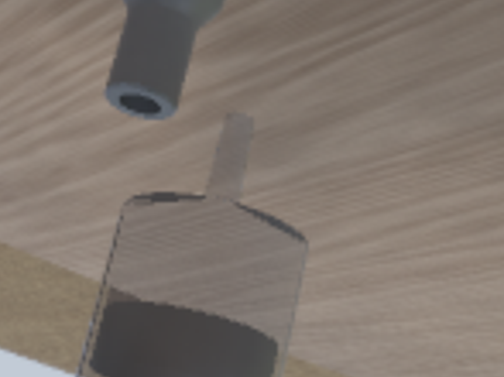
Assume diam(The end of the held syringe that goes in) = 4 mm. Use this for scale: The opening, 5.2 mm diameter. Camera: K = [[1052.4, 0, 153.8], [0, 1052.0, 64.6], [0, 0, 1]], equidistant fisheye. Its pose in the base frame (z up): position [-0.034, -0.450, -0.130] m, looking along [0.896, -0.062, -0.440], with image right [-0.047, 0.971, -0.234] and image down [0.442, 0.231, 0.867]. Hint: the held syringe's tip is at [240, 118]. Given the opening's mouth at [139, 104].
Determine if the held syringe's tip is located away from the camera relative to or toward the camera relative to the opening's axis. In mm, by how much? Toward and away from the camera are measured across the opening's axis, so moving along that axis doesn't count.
toward, 9.4 mm

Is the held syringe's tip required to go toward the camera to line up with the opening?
no

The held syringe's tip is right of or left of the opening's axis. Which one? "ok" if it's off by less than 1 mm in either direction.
right

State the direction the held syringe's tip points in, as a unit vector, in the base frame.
[0.00, 0.00, -1.00]

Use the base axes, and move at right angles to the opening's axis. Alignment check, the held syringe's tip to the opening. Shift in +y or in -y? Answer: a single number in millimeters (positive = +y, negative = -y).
-11.6

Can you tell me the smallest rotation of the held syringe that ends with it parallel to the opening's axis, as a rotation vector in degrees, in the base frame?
[0, 0, 0]

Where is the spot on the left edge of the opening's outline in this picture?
[118, 99]

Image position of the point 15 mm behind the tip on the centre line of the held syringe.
[210, 248]

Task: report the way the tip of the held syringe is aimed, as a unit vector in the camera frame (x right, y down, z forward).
[0.24, -0.87, 0.44]

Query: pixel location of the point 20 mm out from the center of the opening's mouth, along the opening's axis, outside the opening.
[96, 263]

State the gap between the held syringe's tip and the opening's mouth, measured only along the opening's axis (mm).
3.0 mm

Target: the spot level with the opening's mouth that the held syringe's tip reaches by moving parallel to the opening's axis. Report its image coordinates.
[245, 94]
